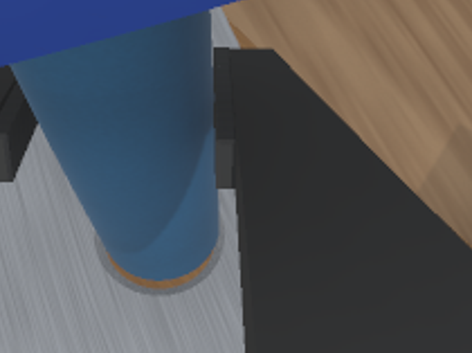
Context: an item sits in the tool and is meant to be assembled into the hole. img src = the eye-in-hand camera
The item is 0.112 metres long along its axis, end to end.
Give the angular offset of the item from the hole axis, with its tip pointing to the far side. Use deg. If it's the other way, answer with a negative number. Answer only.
-1

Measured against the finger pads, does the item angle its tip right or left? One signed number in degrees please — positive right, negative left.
2

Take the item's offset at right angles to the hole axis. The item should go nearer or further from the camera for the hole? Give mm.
Further, 1.2 mm.

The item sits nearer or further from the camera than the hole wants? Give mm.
Nearer, 1.2 mm.

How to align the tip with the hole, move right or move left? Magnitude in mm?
0.6 mm left

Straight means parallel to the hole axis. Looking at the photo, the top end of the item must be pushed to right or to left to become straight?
right

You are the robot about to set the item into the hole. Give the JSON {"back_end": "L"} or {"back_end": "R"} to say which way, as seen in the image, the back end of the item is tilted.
{"back_end": "L"}
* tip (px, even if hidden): (160, 227)
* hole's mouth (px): (159, 233)
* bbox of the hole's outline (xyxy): [103, 182, 215, 286]
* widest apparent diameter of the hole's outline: 113 px
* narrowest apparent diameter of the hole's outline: 104 px
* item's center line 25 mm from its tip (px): (149, 186)
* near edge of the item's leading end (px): (169, 272)
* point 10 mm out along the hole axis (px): (156, 220)
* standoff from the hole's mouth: 8.5 mm
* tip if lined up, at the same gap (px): (157, 222)
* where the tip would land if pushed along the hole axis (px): (162, 237)
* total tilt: 2°
